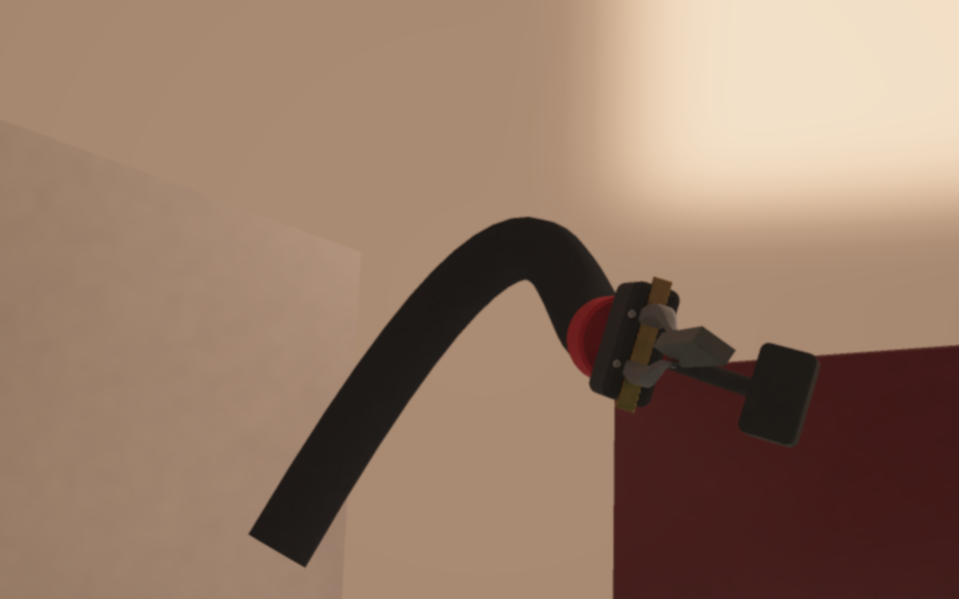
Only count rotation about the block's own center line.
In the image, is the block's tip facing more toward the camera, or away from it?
Toward

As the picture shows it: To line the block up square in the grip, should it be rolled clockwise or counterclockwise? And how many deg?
19° counterclockwise

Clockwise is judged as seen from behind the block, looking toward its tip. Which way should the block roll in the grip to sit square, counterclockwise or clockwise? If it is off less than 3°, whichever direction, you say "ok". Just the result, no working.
Clockwise

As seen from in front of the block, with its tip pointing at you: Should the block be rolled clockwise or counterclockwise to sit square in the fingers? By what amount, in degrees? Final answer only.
19° counterclockwise

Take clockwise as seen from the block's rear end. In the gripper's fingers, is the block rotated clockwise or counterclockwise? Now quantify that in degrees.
19° counterclockwise
